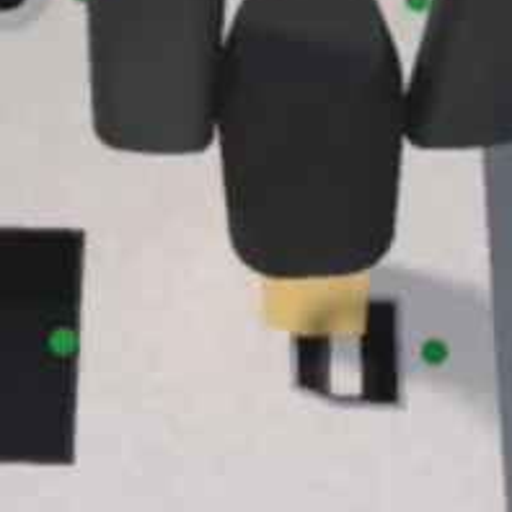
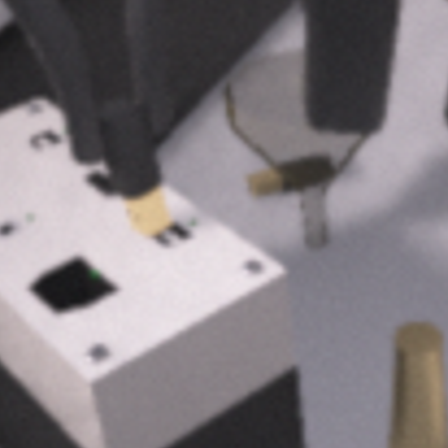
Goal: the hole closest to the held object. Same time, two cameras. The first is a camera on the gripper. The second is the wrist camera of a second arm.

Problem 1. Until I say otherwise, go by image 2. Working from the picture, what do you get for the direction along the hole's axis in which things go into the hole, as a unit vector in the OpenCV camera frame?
[0.06, 0.83, 0.56]

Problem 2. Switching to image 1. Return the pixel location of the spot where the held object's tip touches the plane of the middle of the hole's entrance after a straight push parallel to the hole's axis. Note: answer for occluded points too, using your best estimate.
(308, 299)

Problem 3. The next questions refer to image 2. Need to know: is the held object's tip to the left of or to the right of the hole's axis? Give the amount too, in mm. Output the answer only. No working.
4.4 mm left

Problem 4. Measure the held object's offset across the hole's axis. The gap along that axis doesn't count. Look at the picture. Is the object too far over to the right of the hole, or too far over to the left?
left

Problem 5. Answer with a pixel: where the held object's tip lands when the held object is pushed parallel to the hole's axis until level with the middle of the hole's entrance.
(152, 232)

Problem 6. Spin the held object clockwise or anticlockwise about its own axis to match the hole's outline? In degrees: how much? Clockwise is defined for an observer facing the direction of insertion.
2.9° clockwise

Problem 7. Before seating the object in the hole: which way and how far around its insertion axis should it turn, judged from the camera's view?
clockwise 2.9°

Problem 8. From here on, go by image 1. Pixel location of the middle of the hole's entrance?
(346, 350)

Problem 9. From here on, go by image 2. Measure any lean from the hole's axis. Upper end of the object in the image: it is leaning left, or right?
left

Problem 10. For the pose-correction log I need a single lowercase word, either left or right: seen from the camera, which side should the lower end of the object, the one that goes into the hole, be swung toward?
left

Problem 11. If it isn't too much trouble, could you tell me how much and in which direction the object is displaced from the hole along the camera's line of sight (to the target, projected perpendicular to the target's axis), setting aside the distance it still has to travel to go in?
2.3 mm away from the camera

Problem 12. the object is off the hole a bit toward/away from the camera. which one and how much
away, 2.3 mm

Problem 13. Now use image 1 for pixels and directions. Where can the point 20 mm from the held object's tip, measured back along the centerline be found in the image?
(309, 154)

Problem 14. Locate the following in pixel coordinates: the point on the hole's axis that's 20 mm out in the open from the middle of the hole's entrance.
(382, 235)

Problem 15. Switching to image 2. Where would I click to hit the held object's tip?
(150, 225)

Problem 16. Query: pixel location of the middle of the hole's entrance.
(171, 235)

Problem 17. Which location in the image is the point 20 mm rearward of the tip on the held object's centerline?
(129, 158)

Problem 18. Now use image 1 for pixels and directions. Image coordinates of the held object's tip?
(311, 288)
